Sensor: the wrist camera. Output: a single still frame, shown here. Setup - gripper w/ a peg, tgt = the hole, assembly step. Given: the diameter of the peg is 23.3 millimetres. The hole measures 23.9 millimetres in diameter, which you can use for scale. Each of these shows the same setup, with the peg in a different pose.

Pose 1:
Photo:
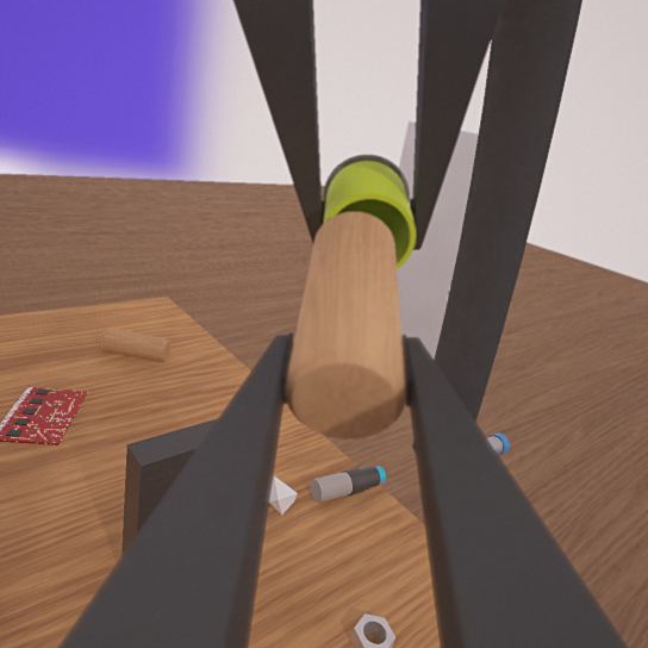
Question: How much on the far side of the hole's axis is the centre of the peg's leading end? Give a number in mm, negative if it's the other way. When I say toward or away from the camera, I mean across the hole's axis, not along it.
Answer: +2.0
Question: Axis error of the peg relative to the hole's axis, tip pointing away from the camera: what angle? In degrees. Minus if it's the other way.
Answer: -3
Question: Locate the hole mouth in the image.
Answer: (368, 238)
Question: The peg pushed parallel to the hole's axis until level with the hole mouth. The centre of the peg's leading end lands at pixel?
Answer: (354, 244)

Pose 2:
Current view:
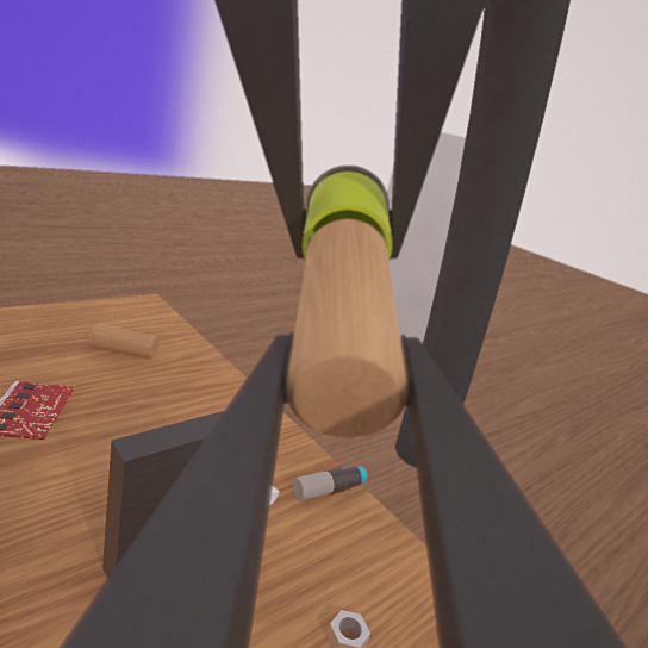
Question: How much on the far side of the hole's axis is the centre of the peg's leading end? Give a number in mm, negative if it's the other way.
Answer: +0.1
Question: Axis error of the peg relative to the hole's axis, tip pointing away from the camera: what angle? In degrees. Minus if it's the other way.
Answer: 0
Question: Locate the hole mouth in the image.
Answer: (347, 246)
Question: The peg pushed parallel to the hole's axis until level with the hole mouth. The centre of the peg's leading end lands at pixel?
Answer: (347, 247)
